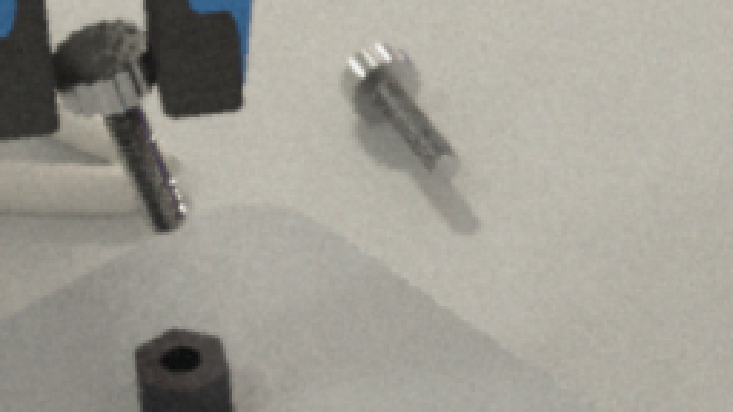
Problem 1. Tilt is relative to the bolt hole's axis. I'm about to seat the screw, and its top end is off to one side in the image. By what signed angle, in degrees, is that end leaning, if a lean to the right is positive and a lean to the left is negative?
-14°
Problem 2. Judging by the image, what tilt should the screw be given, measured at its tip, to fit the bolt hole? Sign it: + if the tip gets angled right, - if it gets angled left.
-14°
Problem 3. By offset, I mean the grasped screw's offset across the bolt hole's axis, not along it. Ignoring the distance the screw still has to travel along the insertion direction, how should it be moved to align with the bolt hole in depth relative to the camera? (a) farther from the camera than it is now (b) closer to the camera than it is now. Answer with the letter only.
b
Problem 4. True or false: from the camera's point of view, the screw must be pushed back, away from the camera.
False
